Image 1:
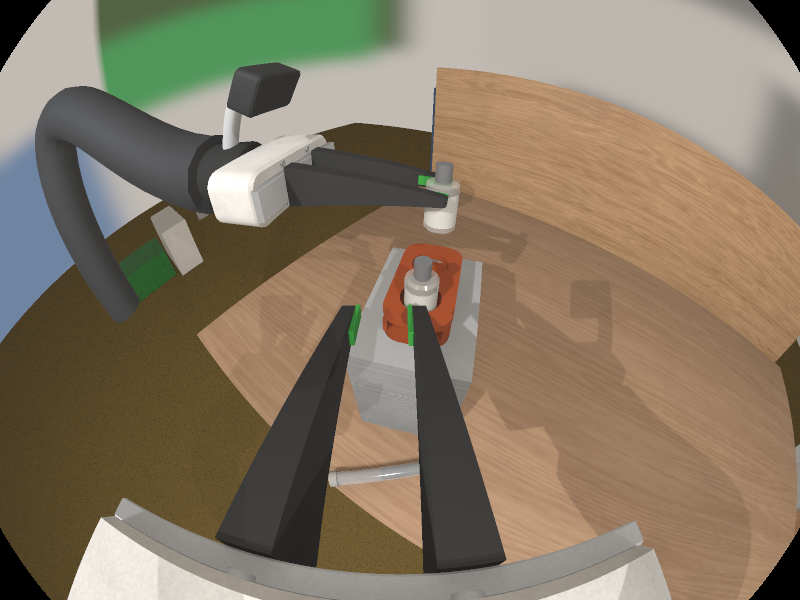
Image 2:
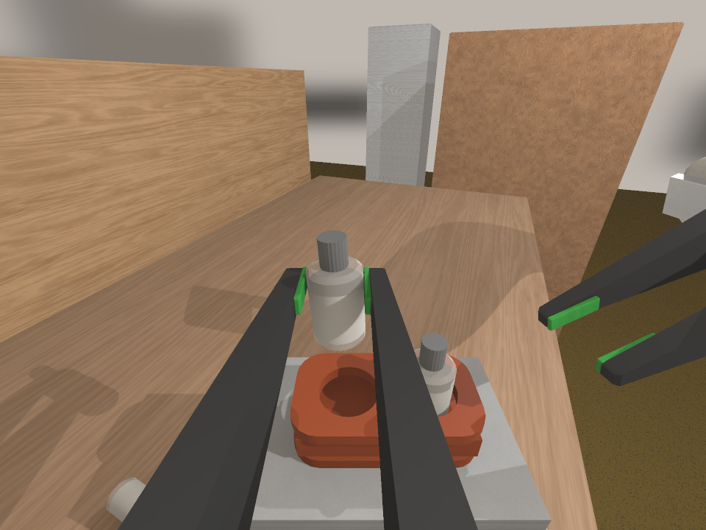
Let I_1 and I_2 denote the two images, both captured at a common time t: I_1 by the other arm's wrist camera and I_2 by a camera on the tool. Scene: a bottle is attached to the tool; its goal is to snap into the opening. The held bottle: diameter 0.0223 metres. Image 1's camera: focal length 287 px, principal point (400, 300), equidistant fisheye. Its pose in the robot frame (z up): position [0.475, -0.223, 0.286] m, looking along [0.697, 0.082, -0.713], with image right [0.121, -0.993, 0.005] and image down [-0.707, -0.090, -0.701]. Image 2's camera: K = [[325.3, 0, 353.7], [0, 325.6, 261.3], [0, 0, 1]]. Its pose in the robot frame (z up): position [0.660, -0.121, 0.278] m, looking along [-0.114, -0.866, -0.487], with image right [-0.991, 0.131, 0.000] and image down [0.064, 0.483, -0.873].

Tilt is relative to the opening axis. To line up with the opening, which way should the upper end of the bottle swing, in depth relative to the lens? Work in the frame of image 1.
Toward the lens

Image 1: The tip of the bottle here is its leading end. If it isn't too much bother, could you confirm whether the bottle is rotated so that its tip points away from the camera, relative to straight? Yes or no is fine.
No

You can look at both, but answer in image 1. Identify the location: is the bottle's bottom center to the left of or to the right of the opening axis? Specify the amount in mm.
3.8 mm right

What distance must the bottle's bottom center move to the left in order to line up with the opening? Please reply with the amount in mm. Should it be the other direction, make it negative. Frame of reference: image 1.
3.8

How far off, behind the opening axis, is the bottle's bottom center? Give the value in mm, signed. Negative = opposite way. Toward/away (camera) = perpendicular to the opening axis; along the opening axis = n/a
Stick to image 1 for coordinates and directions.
3.2

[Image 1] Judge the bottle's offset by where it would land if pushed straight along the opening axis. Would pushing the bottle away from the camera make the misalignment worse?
Yes

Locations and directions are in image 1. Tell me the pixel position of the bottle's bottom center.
(438, 228)

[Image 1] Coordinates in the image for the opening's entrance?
(430, 263)

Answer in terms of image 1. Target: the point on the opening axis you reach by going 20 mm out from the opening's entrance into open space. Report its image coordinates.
(432, 242)

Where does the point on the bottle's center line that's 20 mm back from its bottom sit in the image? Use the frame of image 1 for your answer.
(441, 202)

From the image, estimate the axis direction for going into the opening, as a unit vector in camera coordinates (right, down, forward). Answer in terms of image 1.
[0.00, 0.70, 0.71]

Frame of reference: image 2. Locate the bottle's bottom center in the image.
(340, 335)

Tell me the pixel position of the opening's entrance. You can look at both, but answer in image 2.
(348, 390)

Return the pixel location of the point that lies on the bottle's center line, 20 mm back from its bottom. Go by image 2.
(336, 298)

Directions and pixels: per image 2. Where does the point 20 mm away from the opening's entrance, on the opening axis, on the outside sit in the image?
(348, 359)

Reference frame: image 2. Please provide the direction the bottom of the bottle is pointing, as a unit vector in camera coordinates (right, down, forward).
[0.04, 0.87, 0.49]

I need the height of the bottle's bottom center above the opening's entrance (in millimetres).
30.6

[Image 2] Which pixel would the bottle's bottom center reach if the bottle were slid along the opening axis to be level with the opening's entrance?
(341, 384)

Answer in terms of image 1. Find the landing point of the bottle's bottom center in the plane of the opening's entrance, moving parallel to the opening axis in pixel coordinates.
(435, 261)

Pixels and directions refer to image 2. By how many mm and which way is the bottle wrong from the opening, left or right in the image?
3.4 mm left

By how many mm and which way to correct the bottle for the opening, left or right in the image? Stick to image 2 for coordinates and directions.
3.4 mm right
